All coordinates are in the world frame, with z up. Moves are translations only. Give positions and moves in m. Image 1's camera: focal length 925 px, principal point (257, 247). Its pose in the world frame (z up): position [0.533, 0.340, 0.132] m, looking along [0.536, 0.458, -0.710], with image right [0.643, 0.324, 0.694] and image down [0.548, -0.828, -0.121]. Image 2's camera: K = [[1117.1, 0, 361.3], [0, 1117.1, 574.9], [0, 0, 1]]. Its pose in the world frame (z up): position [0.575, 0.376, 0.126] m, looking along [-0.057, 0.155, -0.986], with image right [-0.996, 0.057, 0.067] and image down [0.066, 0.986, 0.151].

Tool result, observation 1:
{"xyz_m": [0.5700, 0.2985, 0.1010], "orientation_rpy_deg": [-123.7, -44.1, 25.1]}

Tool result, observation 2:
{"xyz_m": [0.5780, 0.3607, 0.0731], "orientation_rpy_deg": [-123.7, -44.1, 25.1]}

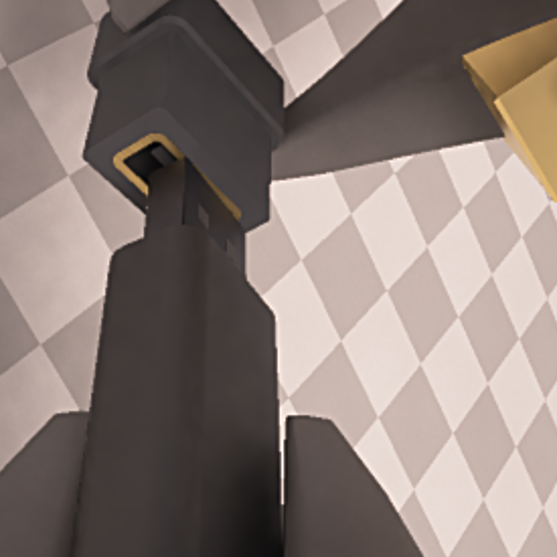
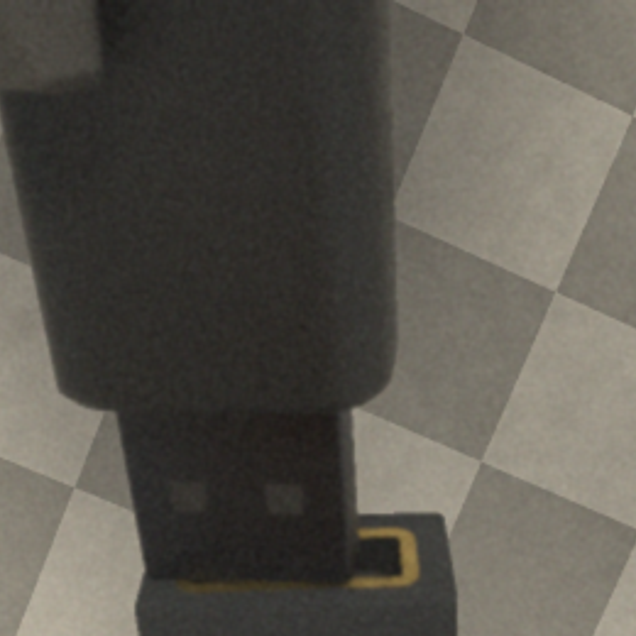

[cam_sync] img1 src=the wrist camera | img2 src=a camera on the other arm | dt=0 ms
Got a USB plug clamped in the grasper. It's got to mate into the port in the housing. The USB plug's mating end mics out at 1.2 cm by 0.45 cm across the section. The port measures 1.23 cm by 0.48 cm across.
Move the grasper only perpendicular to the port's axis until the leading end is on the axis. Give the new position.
[0.5754, 0.3605, 0.0726]

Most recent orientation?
[-123.7, -44.1, 25.1]

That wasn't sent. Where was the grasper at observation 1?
[0.5700, 0.2985, 0.1010]

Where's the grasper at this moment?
[0.5780, 0.3607, 0.0731]
